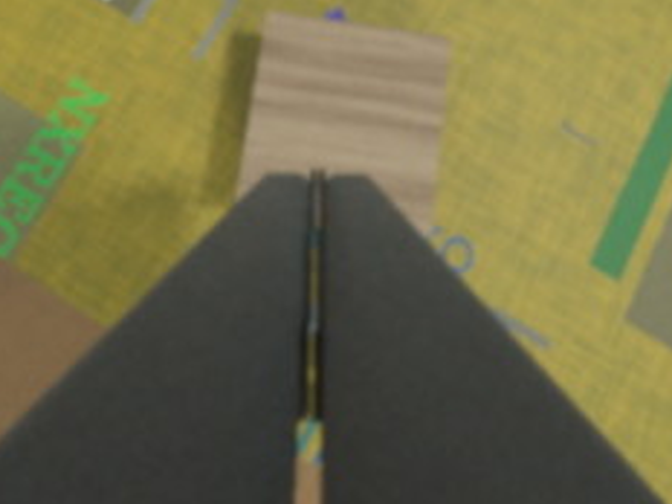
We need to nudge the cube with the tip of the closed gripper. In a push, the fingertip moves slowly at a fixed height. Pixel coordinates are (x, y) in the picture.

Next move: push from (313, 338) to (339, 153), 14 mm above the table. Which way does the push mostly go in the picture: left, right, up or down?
up

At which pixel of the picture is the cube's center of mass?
(343, 123)

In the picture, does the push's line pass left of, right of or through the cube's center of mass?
Through it

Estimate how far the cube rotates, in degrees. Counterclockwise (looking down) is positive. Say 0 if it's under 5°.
0
